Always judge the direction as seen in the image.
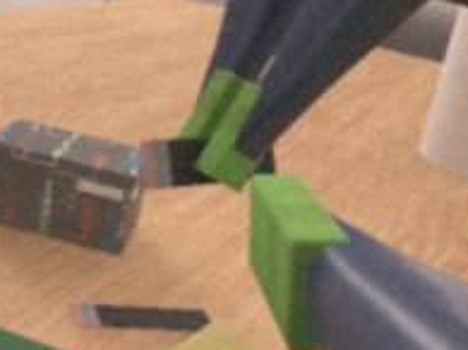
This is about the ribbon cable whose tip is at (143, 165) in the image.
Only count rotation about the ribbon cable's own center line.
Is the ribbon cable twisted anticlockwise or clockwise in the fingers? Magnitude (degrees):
27.3° anticlockwise
